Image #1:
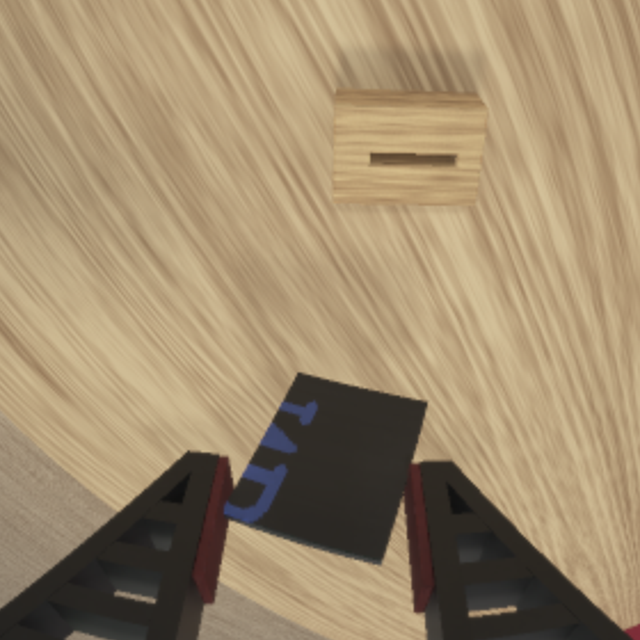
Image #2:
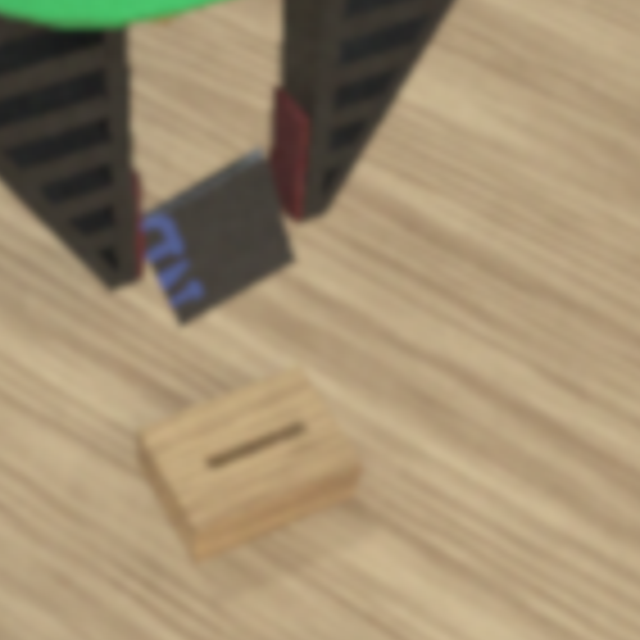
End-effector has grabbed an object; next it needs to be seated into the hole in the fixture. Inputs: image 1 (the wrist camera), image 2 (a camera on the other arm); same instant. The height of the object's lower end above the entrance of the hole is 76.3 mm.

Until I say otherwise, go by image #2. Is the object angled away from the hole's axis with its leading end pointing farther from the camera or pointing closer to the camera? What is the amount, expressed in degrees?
Farther, 10°
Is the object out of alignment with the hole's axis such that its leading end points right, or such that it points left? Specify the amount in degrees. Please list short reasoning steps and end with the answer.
Leading end at (236, 291)
30 mm back along its center line: (199, 194)
If it were straight, that would be at (247, 170)
The difference has a component of 44.5 px left
At about 6.26 px/mm, that's 44.5 / 6.26 = 7.1 mm
Its rear end leans asin(7.1 / 30) = 14° that way, so its leading end points right
Answer: Right, 14°
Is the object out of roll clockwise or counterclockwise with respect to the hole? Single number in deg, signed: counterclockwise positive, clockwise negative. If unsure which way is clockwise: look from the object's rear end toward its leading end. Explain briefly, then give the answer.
Across its leading end, its midline runs from (178, 325) to (294, 258)
Matched to the hole, that would run from (178, 325) to (294, 258)
So it's rolled about 0°
Answer: 0
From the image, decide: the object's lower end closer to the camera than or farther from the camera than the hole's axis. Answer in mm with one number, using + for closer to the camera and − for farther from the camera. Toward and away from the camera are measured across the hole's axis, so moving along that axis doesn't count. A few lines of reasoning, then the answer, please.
Image #2: leading end at (236, 291), hole at (256, 443)
Image #1: leading end at (361, 390), hole at (413, 160)
Let g be the gap along the axis, d the offset away from image #2's camera, and s the offset to the right in image #2
s ≈ -7.4 mm
In image #2 it looks 26.6 mm out along the axis: 0.55 g + 0.83 d + 0.02 s = 26.6
In image #1 it looks 37.6 mm out along the axis: 0.42 g - 0.57 d + 0.71 s = 37.6
Solving: g = 76.7 mm, d = -18.6 mm
Answer: 18.6
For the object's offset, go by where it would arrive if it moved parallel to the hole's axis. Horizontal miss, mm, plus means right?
-7.4 mm
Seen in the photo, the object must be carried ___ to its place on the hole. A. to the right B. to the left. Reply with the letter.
A
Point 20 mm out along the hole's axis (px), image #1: (422, 191)
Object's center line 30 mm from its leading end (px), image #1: (303, 530)
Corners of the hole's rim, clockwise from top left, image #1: (370, 153), (457, 155), (455, 166), (369, 164)
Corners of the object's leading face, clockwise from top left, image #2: (175, 320), (291, 254), (296, 262), (180, 329)
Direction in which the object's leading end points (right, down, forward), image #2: [0.21, 0.38, 0.90]
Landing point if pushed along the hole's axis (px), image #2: (216, 507)
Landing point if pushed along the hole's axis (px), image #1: (356, 194)
